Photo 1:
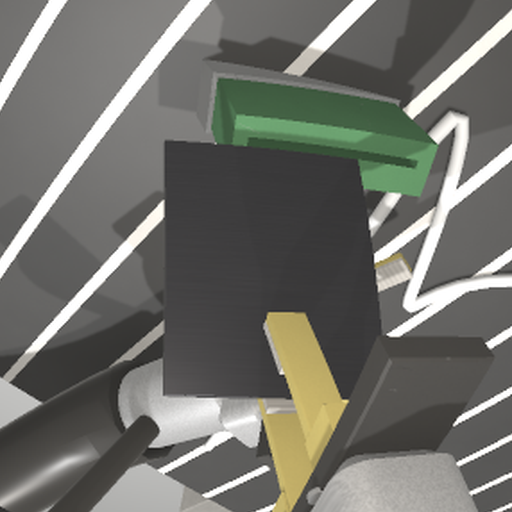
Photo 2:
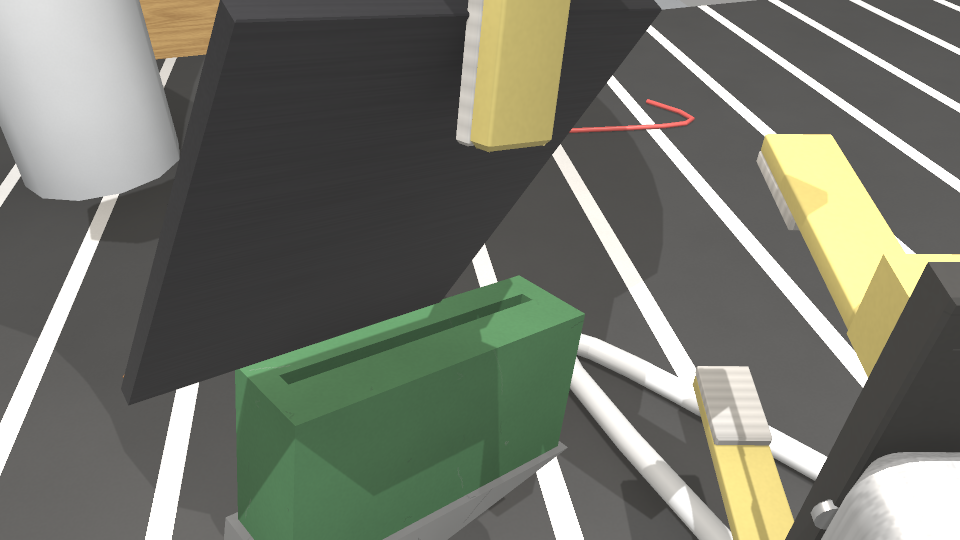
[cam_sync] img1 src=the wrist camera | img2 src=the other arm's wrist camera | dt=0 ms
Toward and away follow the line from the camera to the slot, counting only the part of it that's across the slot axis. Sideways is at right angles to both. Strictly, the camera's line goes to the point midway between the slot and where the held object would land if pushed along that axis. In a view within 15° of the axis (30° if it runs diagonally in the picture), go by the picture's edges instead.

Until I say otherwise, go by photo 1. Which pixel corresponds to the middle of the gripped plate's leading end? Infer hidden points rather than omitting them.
x=264, y=150
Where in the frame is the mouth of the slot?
x=338, y=152
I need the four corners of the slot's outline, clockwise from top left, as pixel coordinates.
x=248, y=136, x=418, y=160, x=415, y=168, x=246, y=146
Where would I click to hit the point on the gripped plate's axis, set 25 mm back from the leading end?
x=271, y=216
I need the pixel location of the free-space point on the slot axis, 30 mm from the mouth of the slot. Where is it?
x=367, y=194
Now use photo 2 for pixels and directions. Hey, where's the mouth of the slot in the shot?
x=420, y=333
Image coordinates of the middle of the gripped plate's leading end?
x=302, y=340
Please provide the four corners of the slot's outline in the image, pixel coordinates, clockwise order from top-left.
x=279, y=375, x=522, y=293, x=532, y=299, x=288, y=384
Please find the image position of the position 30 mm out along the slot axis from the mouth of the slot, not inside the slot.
x=433, y=208
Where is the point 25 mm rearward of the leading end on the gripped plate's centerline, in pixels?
x=342, y=268
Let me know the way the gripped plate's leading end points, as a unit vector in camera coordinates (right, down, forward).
[-0.44, 0.56, 0.70]
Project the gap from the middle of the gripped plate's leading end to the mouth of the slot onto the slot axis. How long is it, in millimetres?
7.4 mm
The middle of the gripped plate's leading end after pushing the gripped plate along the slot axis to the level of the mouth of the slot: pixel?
x=301, y=371
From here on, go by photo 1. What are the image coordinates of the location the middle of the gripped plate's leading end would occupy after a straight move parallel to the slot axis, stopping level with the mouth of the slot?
x=259, y=141
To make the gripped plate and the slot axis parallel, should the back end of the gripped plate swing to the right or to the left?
Right
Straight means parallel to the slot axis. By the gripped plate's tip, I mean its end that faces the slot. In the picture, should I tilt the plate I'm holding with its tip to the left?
Yes
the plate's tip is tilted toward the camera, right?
yes
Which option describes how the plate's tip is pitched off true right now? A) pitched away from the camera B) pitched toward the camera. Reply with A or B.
B
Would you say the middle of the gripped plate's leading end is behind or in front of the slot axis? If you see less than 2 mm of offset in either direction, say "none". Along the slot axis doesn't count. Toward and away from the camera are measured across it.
In front
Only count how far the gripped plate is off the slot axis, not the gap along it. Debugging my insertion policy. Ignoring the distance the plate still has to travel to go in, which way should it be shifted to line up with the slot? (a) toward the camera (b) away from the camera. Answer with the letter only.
b
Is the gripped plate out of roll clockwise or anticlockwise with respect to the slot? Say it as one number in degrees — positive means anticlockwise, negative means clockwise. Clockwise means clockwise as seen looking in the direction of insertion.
0
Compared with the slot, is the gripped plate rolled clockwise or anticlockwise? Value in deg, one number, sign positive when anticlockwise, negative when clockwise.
0
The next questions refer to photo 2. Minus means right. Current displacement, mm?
24.2 mm
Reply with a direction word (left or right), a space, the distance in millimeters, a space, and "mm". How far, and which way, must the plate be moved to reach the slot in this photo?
right 24.2 mm
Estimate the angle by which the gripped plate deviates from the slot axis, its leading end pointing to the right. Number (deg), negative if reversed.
-17
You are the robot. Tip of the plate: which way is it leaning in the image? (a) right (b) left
b
